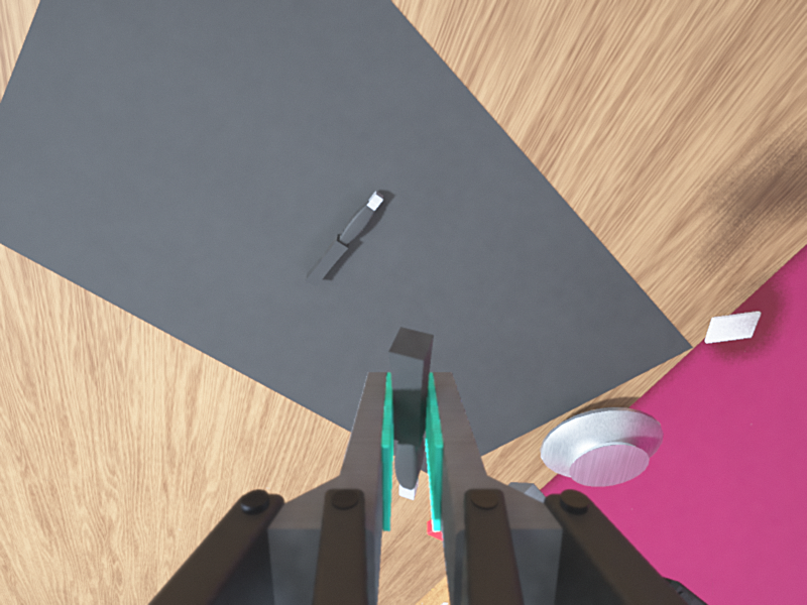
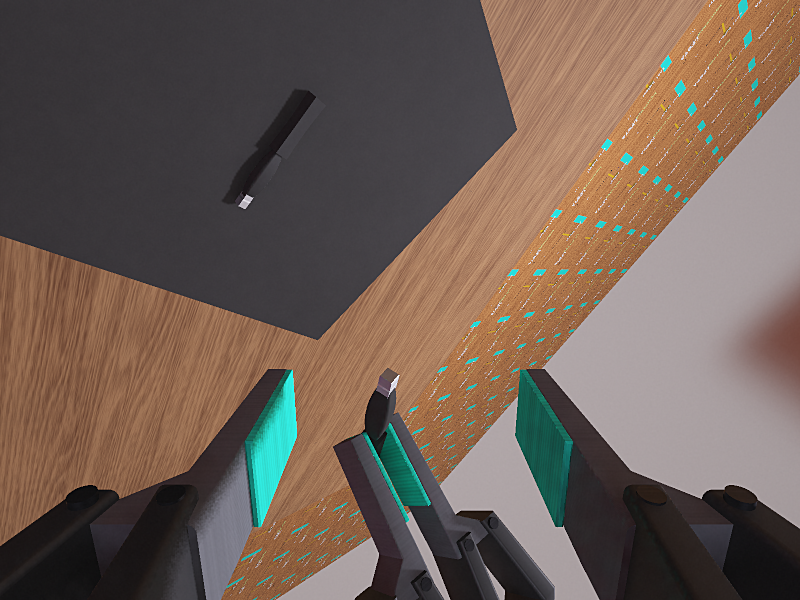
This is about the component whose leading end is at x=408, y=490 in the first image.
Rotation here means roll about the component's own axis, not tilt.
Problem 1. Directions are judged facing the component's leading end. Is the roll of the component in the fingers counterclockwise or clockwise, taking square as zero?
Counterclockwise
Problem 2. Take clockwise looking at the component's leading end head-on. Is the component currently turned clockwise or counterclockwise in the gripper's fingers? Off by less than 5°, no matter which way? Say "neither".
Counterclockwise
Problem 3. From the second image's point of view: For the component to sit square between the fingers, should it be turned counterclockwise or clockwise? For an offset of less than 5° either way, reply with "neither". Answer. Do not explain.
Clockwise
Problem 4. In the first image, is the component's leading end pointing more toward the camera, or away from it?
Away
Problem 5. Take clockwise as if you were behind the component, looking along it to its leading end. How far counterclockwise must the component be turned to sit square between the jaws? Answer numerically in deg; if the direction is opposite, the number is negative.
19
